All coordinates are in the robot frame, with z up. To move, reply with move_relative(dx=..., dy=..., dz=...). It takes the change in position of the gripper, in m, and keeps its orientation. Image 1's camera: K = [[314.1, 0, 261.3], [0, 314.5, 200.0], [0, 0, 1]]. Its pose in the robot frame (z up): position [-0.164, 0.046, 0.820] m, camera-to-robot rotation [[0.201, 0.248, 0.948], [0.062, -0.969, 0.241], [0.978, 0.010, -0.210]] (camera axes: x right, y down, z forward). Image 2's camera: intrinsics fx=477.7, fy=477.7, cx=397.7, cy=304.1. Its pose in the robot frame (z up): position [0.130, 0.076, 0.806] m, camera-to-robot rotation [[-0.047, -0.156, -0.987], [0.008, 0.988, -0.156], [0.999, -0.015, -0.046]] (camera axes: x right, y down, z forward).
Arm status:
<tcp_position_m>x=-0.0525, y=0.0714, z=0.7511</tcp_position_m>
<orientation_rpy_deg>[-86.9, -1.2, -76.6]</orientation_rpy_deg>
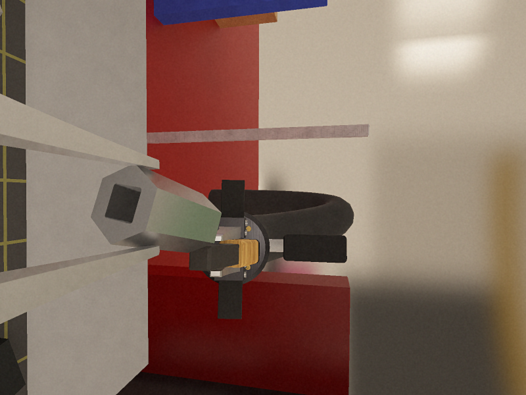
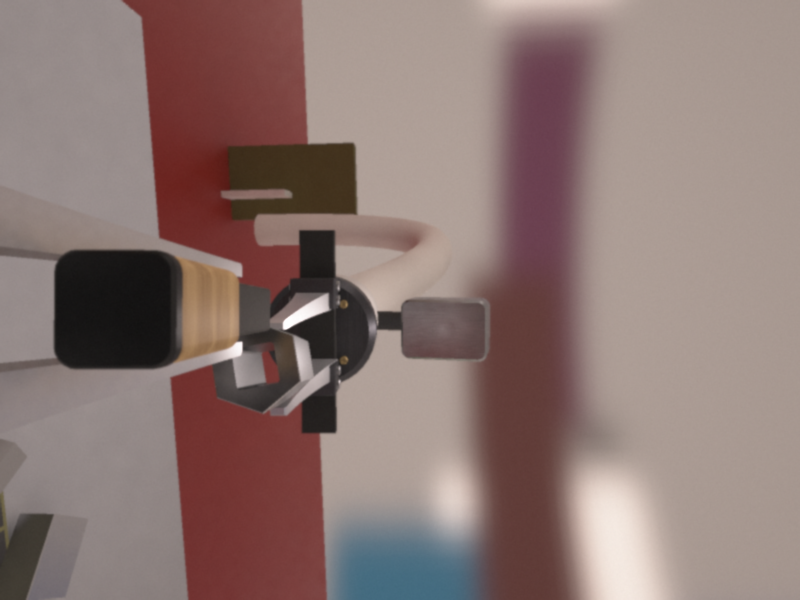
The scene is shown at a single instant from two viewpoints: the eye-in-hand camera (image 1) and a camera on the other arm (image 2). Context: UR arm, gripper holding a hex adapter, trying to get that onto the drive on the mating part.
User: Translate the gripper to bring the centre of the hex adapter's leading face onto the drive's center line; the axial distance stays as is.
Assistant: move_relative(dx=0.0026, dy=-0.0175, dz=-0.0001)
